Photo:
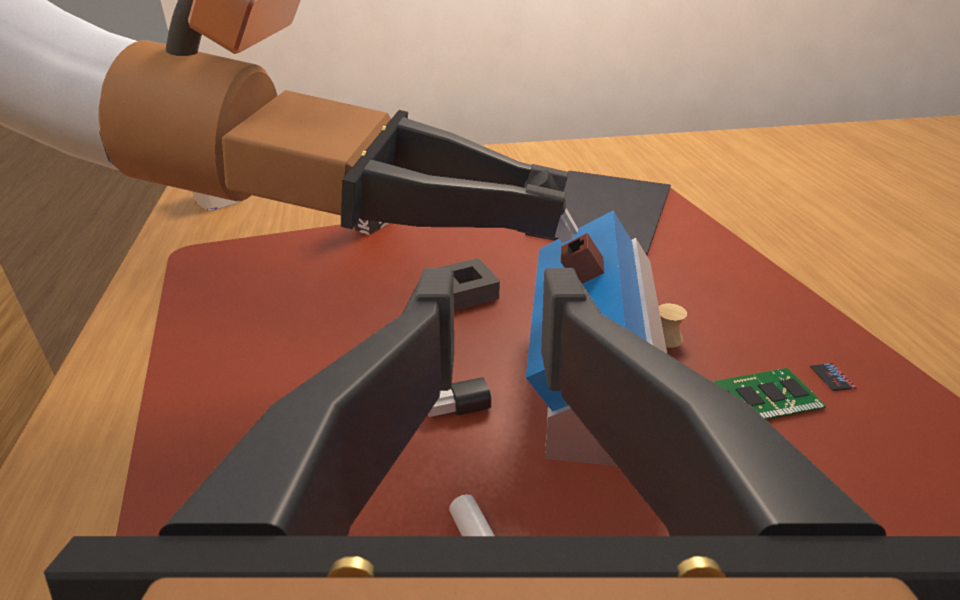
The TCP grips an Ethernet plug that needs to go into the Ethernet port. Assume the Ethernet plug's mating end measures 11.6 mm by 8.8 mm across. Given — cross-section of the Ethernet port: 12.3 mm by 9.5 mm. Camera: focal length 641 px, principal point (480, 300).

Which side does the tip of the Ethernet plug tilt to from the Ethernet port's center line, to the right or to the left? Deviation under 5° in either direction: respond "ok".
ok
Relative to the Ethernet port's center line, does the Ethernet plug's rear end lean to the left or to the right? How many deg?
right, 3°
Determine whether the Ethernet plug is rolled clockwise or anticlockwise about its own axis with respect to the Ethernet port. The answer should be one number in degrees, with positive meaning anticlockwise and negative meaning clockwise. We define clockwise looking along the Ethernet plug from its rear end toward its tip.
-2
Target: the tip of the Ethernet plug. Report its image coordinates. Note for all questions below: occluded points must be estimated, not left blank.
(568, 235)
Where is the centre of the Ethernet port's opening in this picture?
(573, 246)
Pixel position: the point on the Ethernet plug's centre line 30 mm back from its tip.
(540, 187)
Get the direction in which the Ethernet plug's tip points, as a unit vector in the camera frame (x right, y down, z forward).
[0.52, 0.74, 0.43]
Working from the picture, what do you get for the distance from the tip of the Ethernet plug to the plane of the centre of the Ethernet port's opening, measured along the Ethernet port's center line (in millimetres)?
6.9 mm
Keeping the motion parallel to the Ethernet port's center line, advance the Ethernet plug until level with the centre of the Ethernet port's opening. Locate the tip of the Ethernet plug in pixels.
(575, 245)
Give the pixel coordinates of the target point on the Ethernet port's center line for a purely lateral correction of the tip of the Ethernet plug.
(567, 236)
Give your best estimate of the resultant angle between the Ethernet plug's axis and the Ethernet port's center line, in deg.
3°
